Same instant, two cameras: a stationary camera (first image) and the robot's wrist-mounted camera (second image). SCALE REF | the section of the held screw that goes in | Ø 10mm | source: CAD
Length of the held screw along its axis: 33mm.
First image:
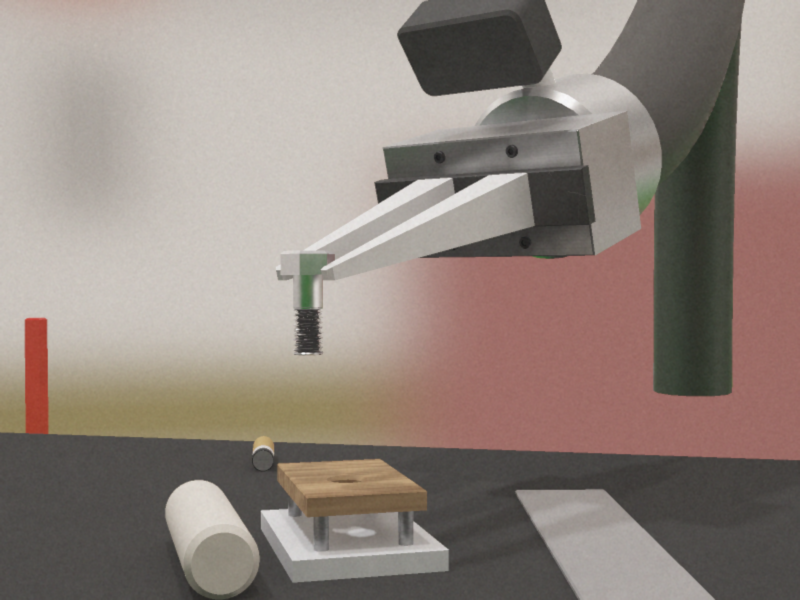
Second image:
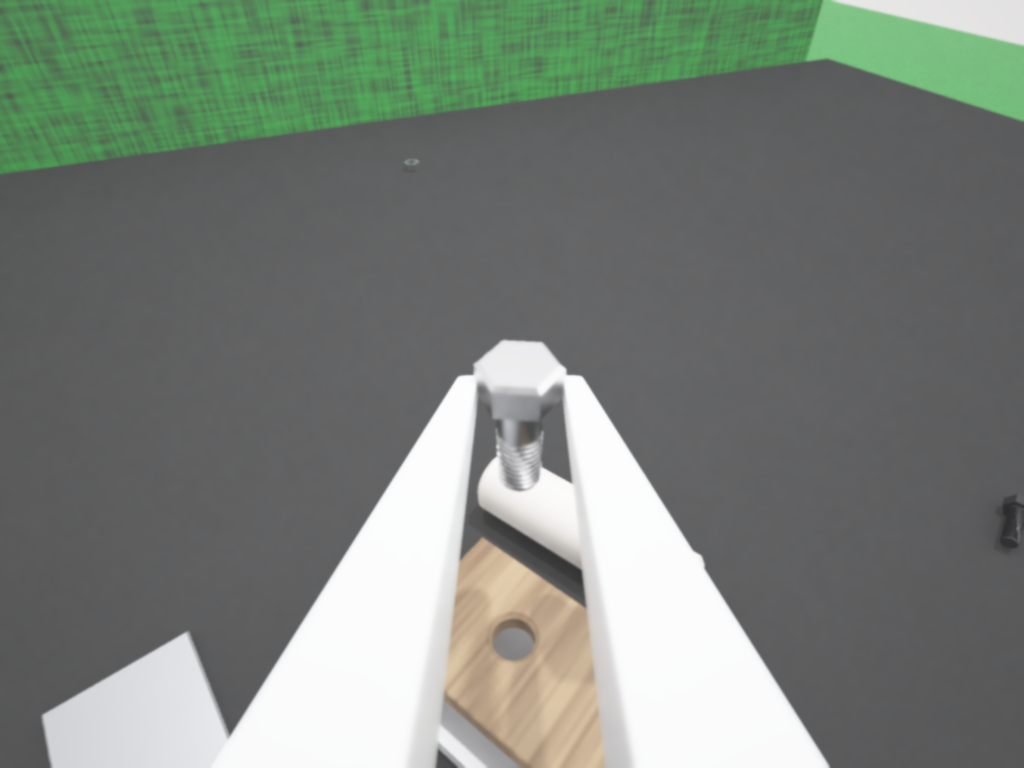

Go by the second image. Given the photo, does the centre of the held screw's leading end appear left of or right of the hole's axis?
right

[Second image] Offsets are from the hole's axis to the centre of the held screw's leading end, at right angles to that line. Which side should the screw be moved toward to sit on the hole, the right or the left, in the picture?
left

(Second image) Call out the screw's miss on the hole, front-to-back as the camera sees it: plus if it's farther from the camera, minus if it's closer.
+17.0 mm

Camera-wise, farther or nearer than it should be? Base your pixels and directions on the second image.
Farther
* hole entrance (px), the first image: (346, 479)
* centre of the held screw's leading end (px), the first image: (308, 354)
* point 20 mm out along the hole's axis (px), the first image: (346, 419)
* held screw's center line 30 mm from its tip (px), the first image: (307, 261)
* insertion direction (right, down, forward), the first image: [0.00, 1.00, 0.02]
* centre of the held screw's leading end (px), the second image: (519, 475)
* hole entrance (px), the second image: (513, 636)
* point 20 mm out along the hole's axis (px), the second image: (512, 596)
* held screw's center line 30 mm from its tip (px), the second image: (519, 376)
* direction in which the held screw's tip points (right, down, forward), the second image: [0.00, 0.75, 0.67]
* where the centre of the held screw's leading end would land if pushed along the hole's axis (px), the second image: (519, 576)
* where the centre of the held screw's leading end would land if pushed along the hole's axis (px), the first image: (308, 486)

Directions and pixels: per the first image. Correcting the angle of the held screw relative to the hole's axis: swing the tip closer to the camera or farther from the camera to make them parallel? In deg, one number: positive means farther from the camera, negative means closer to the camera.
0.0
